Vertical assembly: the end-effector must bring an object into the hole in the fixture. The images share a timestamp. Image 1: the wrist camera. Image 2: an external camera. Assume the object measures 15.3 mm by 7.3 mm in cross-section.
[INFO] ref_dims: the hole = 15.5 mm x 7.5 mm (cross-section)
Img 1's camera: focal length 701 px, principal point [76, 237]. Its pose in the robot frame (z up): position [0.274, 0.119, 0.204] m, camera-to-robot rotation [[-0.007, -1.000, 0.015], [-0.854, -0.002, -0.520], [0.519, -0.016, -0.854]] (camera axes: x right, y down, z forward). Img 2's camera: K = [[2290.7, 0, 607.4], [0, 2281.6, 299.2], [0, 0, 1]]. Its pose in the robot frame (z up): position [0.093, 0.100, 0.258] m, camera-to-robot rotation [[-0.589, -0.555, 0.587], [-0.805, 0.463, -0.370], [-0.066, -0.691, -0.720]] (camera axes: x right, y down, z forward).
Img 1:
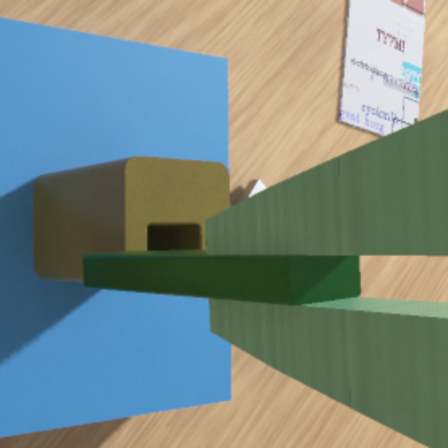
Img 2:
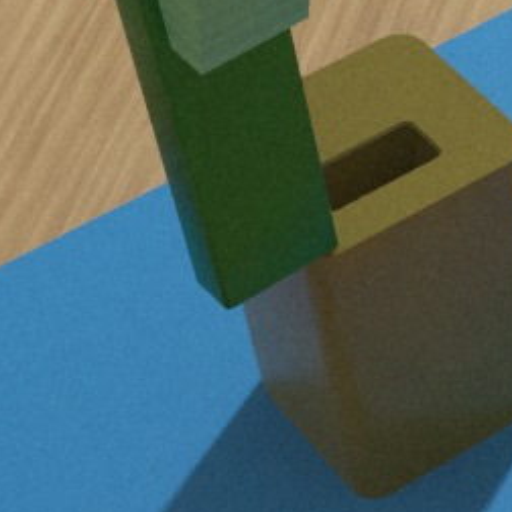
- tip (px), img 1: [113, 268]
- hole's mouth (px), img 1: [175, 240]
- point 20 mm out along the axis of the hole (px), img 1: [236, 238]
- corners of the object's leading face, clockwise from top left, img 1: [82, 254], [140, 250], [142, 282], [84, 288]
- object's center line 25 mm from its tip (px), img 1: [187, 271]
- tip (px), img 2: [267, 261]
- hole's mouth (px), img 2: [369, 165]
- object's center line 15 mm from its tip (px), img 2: [242, 164]
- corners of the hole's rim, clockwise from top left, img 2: [296, 177], [407, 120], [442, 152], [329, 211]
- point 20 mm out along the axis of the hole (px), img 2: [344, 33]
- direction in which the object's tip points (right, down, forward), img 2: [0.07, 0.69, 0.72]
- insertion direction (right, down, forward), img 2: [0.07, 0.69, 0.72]
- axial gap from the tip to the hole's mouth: 0.2 mm
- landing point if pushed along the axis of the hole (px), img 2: [267, 262]
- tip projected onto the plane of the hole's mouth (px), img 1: [112, 268]
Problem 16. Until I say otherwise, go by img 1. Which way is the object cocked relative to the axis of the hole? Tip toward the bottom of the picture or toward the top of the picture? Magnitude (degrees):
0°
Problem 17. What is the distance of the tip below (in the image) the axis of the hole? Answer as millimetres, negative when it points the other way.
6.5
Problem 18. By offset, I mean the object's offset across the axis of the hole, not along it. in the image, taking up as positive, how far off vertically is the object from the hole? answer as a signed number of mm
-6.5 mm
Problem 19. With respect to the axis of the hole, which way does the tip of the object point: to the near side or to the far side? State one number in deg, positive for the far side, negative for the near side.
0
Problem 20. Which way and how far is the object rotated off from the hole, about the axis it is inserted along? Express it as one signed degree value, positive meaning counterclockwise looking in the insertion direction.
+3°
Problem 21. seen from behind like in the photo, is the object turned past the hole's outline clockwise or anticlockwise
anticlockwise
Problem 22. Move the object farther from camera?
Yes
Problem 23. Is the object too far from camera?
No
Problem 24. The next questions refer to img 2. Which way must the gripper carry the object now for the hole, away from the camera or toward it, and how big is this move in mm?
Away from the camera, 12.5 mm.
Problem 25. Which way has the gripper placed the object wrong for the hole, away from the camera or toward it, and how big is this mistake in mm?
Toward the camera, 12.5 mm.
